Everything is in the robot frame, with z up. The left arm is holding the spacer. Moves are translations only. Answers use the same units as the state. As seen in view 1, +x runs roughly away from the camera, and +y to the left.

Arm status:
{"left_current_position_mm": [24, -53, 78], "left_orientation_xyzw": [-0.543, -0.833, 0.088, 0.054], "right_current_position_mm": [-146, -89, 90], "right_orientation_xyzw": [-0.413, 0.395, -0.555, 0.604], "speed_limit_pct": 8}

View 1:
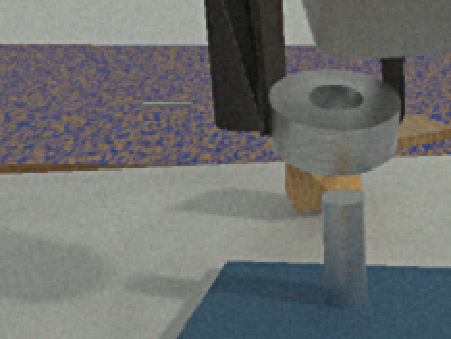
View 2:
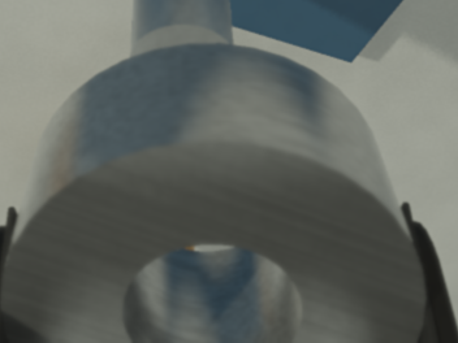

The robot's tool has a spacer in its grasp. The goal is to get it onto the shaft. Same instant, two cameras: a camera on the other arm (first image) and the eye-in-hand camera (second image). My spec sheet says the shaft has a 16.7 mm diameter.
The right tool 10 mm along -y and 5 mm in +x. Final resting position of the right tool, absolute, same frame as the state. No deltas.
[-141, -99, 90]
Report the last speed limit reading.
8%
